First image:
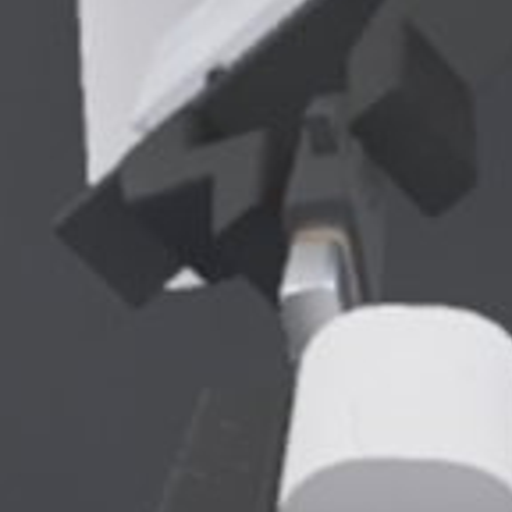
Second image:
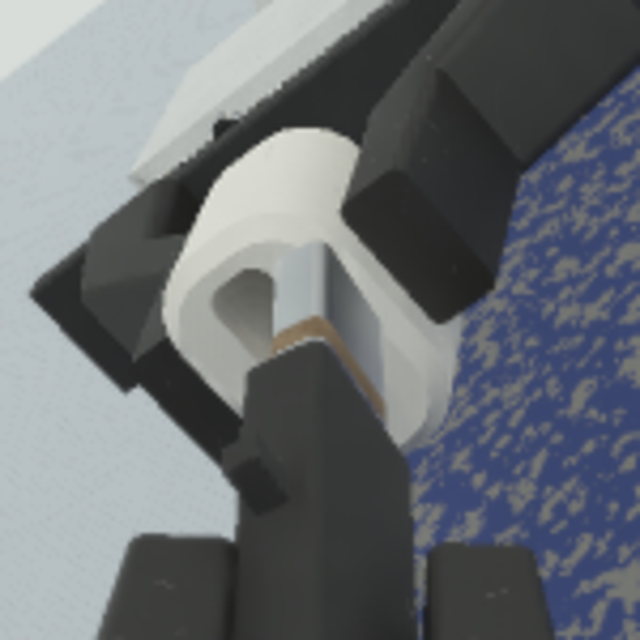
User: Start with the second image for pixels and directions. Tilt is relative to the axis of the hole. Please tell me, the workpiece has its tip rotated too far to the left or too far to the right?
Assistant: Too far to the left.

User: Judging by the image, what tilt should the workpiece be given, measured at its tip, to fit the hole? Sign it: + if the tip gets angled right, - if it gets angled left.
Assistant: 9°

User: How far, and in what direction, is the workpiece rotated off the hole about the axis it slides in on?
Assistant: 11 degrees clockwise

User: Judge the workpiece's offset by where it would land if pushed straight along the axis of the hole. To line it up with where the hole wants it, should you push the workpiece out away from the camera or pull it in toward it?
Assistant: Push out

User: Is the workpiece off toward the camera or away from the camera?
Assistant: toward the camera

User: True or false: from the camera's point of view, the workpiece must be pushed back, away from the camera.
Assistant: True

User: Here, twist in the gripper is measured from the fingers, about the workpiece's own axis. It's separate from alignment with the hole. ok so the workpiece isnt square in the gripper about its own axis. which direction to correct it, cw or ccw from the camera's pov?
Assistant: cw

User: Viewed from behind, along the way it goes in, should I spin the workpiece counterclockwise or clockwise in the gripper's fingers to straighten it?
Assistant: clockwise

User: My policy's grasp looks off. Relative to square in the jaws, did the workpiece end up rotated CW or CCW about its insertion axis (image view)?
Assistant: CCW

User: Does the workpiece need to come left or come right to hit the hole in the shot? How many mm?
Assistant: Left, 3.8 mm

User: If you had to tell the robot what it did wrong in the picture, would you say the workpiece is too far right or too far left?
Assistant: I'd say it's too far right.

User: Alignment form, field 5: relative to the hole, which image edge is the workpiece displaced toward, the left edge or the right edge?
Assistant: Right edge

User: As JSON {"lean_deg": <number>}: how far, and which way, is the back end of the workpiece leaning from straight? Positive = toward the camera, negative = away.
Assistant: {"lean_deg": -5}

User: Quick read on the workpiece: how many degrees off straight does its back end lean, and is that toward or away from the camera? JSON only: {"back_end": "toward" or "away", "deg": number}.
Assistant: {"back_end": "away", "deg": 5}

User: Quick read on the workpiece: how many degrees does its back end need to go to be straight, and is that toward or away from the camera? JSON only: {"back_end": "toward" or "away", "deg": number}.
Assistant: {"back_end": "toward", "deg": 5}
